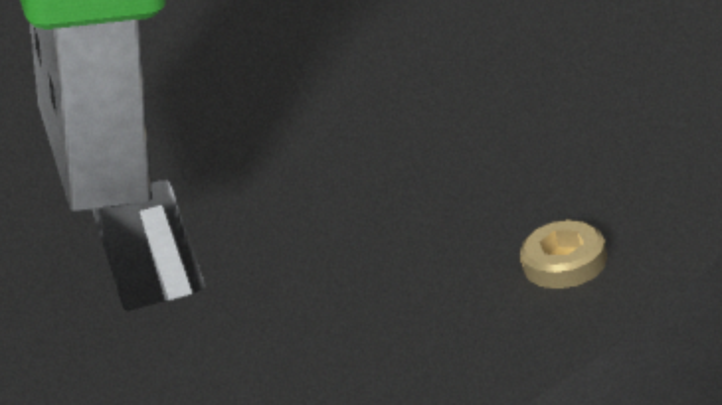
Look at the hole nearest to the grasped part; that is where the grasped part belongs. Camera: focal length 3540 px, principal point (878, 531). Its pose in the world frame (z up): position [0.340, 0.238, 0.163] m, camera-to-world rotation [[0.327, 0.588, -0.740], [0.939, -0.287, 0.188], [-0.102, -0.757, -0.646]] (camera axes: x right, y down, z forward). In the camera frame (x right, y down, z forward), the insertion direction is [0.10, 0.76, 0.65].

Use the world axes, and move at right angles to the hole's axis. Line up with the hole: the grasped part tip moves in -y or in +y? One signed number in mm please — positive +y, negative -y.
1
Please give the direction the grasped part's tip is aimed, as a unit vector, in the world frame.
[0.00, -0.17, -0.99]
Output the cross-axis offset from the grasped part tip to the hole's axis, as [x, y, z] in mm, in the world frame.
[-2.3, 1.4, 0.0]
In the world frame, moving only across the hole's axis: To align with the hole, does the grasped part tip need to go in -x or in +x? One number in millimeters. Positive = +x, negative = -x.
-2
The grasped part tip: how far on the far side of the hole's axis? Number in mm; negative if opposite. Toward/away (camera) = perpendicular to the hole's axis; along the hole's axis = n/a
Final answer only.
-2
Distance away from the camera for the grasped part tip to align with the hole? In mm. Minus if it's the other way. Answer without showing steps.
2
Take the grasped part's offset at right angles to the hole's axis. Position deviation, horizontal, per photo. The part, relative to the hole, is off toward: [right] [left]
Left
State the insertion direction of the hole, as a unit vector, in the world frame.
[0.00, 0.00, -1.00]
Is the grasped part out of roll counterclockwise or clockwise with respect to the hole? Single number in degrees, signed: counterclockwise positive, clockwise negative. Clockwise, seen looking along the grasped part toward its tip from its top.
0
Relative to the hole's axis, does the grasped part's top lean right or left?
right
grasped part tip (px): (94, 153)
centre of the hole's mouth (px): (146, 244)
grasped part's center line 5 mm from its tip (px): (87, 76)
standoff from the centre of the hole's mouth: 8 mm
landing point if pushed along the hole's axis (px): (129, 271)
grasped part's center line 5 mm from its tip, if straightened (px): (72, 78)
